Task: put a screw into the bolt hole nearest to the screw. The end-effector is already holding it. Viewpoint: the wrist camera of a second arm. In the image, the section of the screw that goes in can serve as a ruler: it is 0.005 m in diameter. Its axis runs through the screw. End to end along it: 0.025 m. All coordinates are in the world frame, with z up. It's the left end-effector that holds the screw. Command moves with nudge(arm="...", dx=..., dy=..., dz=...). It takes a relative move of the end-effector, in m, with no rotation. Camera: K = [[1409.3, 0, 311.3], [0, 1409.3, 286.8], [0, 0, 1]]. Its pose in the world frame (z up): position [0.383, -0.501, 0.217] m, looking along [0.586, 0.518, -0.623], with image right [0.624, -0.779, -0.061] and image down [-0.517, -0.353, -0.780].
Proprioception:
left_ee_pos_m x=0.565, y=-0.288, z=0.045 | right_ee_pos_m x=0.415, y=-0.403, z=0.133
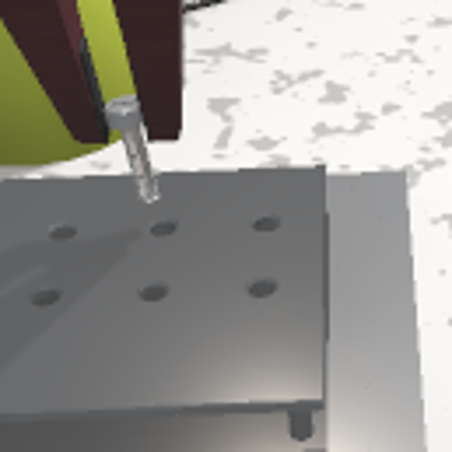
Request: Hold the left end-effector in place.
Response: nudge(arm="left", dx=0.000, dy=0.000, dz=0.000)
